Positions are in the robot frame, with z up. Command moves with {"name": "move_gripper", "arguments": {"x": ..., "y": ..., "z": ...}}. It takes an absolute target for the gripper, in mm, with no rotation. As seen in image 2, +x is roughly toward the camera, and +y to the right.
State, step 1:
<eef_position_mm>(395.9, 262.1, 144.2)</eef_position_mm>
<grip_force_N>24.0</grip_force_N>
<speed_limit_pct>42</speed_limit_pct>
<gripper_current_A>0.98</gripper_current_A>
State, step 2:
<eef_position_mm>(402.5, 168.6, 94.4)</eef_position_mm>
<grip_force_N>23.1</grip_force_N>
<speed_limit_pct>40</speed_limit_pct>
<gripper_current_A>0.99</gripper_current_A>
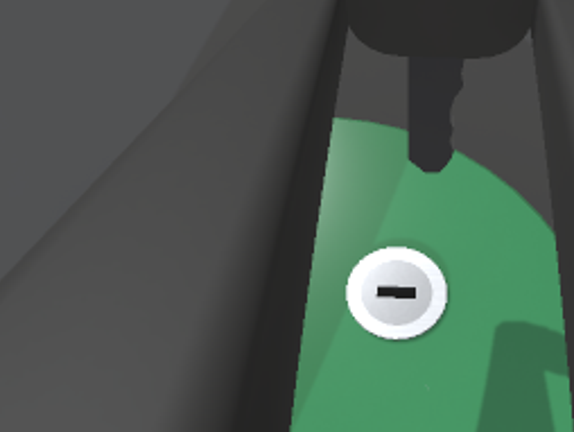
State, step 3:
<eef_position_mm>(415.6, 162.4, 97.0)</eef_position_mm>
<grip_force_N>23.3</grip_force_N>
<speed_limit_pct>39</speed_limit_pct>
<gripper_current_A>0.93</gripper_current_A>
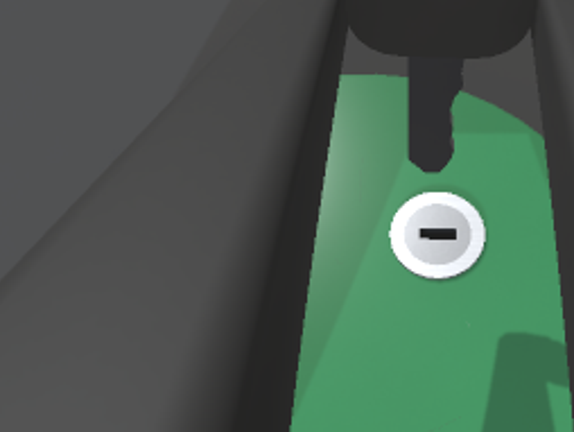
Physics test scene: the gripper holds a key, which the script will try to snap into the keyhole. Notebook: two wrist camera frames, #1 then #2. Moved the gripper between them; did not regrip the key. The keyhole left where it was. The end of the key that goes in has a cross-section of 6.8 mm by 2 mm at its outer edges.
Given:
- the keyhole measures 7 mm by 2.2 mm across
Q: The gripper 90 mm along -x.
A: {"name": "move_gripper", "arguments": {"x": 325.6, "y": 162.4, "z": 97.0}}

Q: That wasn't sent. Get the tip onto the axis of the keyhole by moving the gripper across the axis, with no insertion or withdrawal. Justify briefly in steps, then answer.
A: Now at (415.6, 162.4, 97.0)
Move by (-2.1, 0.9, 0.0)
x: 415.6 - 2.1 = 413.5
y: 162.4 + 0.9 = 163.3
z: 97.0 + 0.0 = 97.0
Final answer: {"name": "move_gripper", "arguments": {"x": 413.5, "y": 163.3, "z": 97.0}}
